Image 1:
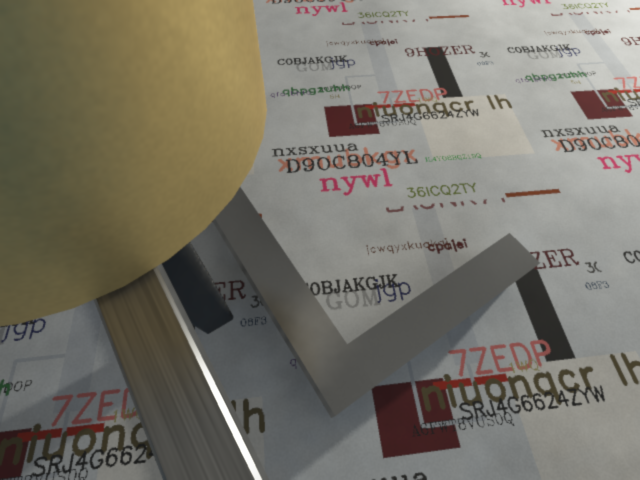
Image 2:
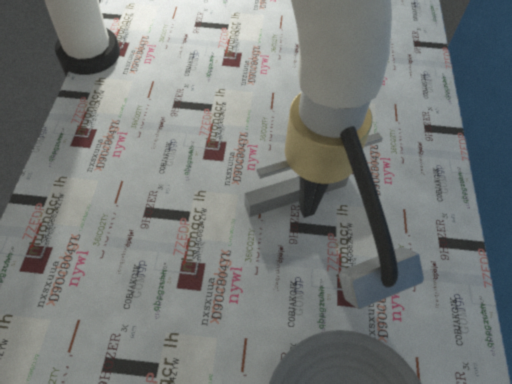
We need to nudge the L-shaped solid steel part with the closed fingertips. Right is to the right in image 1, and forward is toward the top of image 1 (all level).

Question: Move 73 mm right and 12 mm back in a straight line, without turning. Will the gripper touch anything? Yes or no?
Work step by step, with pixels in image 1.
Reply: Path of the gripper's tip: [214, 314] to [376, 342]
Height above the table: 7 mm to 7 mm
After 19 mm, a finger hits the L-shaped solid steel part at [273, 314].
Answer: Yes
